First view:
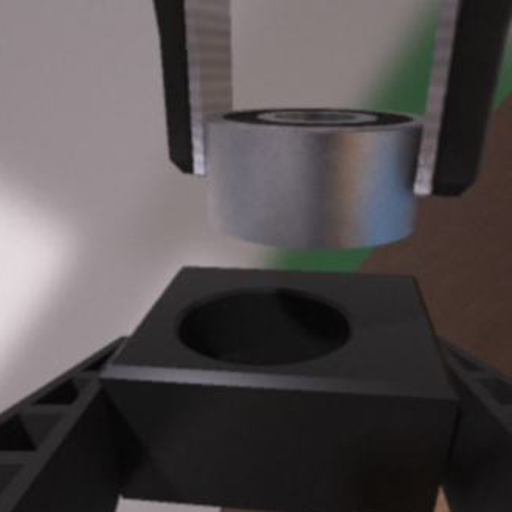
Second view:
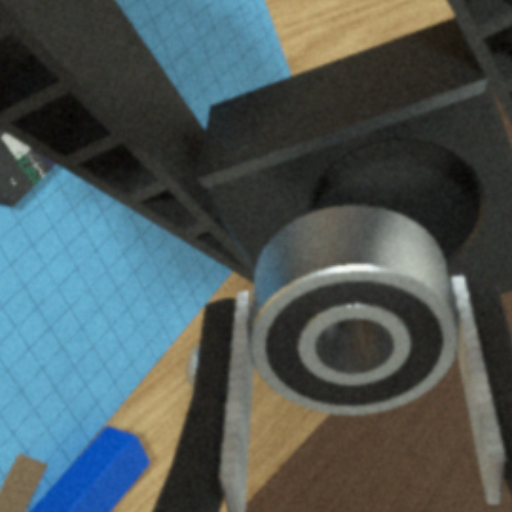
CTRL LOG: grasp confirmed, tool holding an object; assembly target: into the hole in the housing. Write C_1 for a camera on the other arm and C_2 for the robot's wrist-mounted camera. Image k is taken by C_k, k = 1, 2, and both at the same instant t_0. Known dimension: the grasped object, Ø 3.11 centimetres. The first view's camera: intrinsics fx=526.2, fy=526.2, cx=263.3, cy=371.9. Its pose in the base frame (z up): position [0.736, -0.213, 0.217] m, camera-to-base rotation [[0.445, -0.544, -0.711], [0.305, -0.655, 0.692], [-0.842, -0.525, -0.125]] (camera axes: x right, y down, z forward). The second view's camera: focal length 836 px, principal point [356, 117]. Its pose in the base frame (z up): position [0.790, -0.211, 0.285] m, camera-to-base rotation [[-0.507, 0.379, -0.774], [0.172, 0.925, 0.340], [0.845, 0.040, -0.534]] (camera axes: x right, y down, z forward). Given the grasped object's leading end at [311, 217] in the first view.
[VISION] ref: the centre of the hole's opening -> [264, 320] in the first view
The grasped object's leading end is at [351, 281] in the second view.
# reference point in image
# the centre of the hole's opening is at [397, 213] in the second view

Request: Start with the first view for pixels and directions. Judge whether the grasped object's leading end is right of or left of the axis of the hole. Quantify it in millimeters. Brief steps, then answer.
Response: Leading end at [311, 217], hole at [264, 320]
Gap along the axis ≈ 20.4 mm
Pushed straight in, it lands at [306, 337]
Its miss has a component of 42.2 px right
Scale that way ≈ 5.63 px/mm
Offset = 42.2 / 5.63 = 7.5 mm
Answer: 7.5 mm right

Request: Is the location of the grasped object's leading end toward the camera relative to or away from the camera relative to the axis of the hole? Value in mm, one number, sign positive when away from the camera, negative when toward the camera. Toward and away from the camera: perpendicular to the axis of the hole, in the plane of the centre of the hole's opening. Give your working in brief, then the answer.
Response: The first view: leading end at [311, 217], hole at [264, 320]
The second view: leading end at [351, 281], hole at [397, 213]
Let g be the gap along the axis, d the offset away from the first view's camera, and s the offset to the right in the first view
s ≈ 7.5 mm
In the first view it looks 15.6 mm out along the axis: 0.91 g + 0.42 d - 0.02 s = 15.6
In the second view it looks 9.8 mm out along the axis: 0.63 g + 0.74 d + 0.23 s = 9.8
Solving: g = 20.2 mm, d = -6.3 mm
Answer: -6.3

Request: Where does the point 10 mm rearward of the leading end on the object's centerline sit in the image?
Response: [315, 147]

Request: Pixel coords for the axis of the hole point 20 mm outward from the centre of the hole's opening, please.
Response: [264, 209]

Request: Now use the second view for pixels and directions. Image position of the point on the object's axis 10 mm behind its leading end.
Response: [353, 327]

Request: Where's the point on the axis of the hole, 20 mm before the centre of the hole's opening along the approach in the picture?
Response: [408, 289]

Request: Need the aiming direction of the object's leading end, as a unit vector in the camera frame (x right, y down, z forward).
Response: [-0.04, -0.53, 0.85]

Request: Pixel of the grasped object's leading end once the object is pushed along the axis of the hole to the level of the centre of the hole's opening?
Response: [345, 204]
